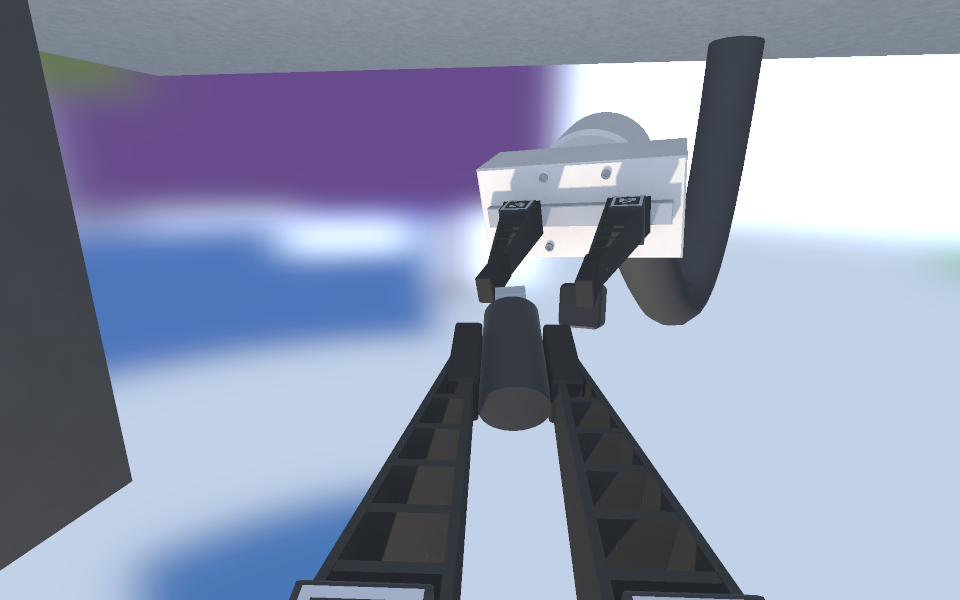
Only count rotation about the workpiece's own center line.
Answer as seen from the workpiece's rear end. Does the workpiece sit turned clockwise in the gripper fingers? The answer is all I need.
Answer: no
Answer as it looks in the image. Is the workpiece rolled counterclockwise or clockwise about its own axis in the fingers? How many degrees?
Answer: counterclockwise, 6 degrees
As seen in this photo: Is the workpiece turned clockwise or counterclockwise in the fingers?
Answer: counterclockwise
